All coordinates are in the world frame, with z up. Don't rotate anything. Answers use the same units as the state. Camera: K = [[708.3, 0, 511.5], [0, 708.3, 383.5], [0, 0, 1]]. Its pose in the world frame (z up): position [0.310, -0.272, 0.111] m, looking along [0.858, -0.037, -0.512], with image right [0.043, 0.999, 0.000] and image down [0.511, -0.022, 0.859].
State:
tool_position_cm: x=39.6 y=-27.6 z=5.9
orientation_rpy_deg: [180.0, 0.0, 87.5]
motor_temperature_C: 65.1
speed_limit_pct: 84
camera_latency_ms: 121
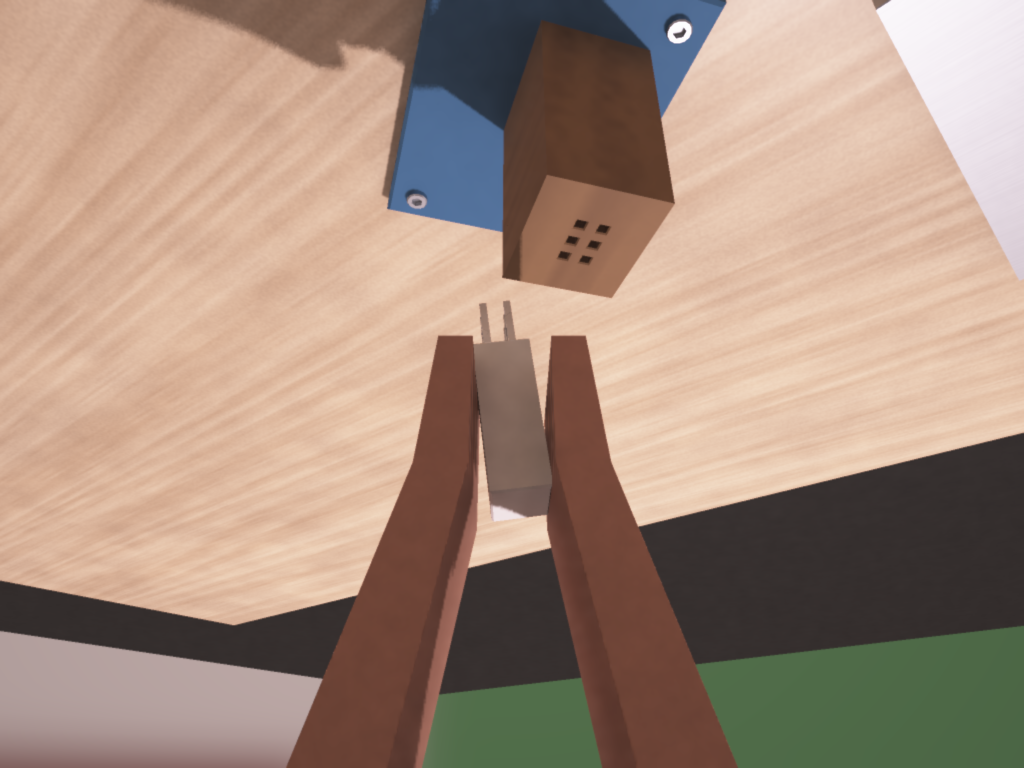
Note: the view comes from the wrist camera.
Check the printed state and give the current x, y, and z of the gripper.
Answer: x=39.6 y=-27.6 z=5.9
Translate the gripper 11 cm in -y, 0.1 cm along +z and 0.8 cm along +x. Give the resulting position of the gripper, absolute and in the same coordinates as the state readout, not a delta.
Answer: x=40.4 y=-38.6 z=6.0
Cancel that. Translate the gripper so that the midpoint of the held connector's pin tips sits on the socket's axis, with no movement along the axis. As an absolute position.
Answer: x=39.0 y=-26.3 z=5.9
